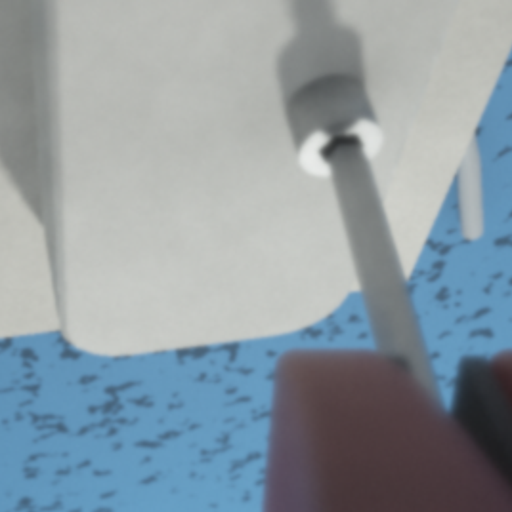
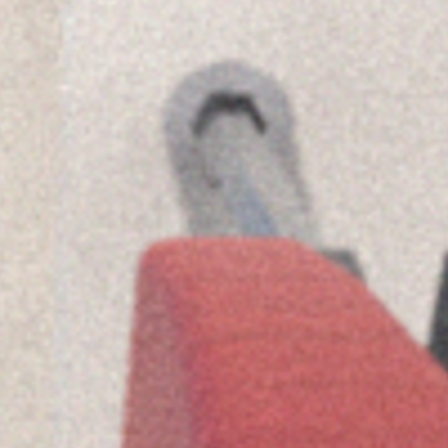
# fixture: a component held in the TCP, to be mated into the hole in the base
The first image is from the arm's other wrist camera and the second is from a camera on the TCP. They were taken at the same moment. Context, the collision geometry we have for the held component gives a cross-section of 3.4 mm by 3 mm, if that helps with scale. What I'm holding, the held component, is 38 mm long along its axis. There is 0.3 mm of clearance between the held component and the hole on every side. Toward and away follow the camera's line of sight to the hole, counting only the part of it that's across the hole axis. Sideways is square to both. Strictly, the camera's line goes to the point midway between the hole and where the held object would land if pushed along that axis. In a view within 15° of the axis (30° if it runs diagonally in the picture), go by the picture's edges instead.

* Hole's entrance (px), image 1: (340, 148)
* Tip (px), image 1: (347, 158)
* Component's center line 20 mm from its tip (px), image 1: (391, 314)
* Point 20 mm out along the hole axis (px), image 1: (411, 350)
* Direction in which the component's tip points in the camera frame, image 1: [0.00, -0.67, 0.74]
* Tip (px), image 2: (229, 140)
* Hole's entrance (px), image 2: (228, 126)
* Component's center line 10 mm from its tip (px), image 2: (266, 208)
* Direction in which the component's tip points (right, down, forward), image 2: [0.00, -0.38, 0.93]
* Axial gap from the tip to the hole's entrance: 2 mm
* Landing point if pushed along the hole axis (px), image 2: (228, 138)
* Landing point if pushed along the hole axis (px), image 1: (342, 143)
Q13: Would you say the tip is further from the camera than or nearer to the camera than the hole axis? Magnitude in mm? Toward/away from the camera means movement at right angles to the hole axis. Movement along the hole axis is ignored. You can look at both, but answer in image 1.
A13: Nearer, 1 mm
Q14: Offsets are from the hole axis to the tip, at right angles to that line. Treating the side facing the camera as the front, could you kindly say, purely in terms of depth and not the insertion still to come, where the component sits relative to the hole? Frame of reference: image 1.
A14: In front of it
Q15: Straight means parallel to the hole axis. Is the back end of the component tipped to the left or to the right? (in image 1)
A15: left
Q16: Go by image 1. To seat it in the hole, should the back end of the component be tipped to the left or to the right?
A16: right
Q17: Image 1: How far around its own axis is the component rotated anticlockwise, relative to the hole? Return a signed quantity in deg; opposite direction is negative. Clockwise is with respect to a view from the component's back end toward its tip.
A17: 0
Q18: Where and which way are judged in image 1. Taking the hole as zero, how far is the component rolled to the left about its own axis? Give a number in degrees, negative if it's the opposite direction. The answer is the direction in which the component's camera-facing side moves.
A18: 0
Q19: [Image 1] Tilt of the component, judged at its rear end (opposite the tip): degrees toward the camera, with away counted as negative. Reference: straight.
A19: 20°
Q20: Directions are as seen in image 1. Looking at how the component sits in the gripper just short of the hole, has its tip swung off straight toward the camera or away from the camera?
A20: Its tip has swung 20° away from the camera.
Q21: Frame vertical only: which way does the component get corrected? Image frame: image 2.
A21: Toward the top
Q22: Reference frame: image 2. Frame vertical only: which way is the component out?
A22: Toward the bottom
